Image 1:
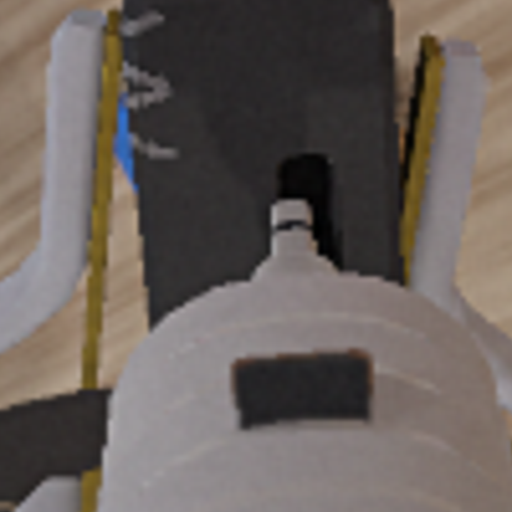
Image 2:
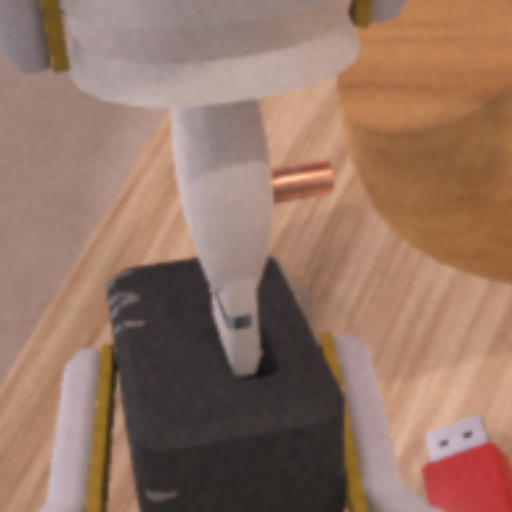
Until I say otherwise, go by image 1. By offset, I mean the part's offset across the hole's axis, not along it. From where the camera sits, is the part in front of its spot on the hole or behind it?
behind

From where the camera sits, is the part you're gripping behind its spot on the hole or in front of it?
Behind

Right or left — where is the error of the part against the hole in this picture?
Left
